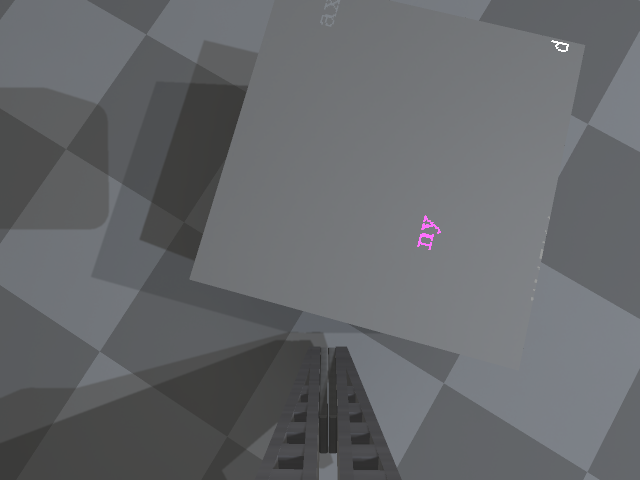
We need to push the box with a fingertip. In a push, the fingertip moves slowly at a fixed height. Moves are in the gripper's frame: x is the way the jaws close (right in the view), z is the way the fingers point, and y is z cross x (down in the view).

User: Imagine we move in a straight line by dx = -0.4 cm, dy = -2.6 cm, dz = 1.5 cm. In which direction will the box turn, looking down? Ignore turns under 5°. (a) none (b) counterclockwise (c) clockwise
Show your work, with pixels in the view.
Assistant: The push goes from (327, 363) to (317, 274).
In the view, it goes mostly up.
The center of mass is at (376, 188). Projected to the push's height, it's at (369, 200).
The push's line passes left of the center of mass.
Pushing up, left of the center of mass, turns it clockwise.
Answer: c

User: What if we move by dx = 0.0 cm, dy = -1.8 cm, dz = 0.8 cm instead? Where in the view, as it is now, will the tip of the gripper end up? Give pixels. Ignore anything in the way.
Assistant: (327, 304)

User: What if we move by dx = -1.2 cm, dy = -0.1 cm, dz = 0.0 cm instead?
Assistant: (292, 360)

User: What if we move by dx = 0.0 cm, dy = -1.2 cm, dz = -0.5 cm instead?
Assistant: (327, 344)

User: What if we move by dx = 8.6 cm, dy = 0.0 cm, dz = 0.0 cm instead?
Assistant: (582, 364)

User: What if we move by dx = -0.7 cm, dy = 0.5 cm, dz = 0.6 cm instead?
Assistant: (308, 363)
